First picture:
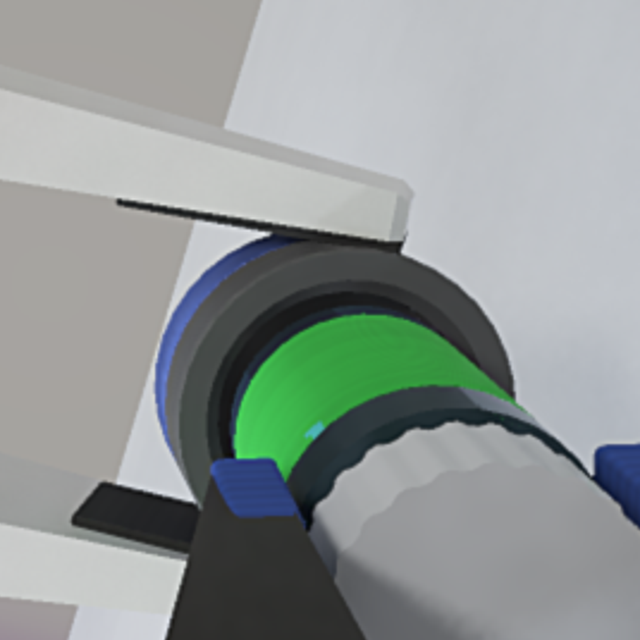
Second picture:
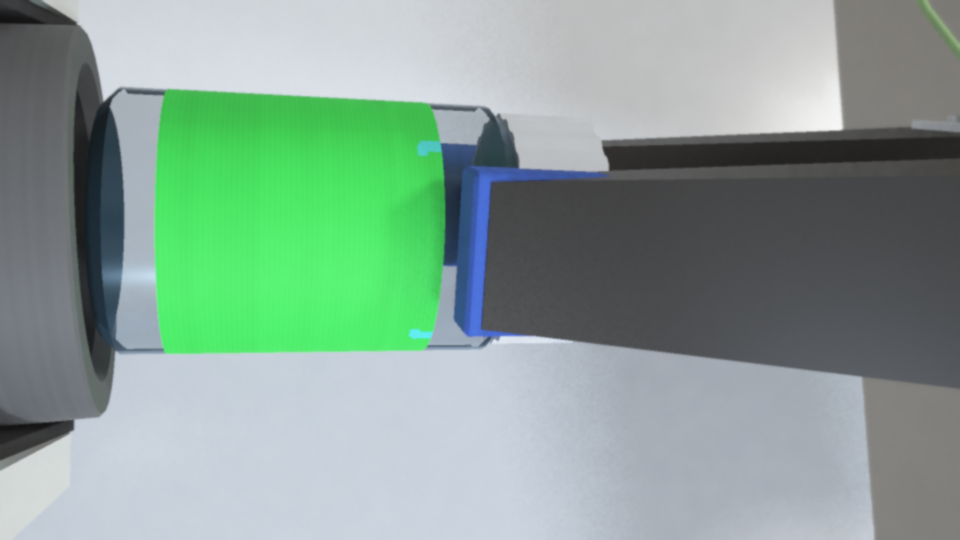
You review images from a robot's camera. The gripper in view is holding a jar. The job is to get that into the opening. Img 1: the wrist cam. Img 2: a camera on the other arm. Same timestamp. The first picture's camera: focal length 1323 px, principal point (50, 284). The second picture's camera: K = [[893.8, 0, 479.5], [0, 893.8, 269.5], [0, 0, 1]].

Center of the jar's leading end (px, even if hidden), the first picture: (350, 420)
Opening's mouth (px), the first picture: (347, 420)
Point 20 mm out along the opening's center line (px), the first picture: (391, 462)
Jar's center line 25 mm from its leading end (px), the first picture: (393, 483)
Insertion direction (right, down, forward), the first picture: [-0.05, -0.17, 0.98]
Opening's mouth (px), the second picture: (96, 223)
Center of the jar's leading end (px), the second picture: (107, 221)
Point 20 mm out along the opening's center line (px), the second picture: (257, 220)
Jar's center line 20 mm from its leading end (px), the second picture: (267, 224)
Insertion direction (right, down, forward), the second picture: [-0.96, 0.04, -0.29]
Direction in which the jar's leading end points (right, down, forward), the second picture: [-0.97, -0.01, -0.24]
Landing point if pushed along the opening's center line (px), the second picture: (96, 221)
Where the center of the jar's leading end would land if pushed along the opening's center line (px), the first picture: (347, 418)
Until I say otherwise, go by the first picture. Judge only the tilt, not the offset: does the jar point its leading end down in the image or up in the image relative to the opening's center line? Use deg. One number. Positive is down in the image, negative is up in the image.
-2
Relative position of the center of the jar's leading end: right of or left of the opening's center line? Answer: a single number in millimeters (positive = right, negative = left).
0.0
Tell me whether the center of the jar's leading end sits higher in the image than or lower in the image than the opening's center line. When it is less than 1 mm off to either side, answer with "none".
none
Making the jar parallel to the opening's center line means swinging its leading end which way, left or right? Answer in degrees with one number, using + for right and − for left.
-4
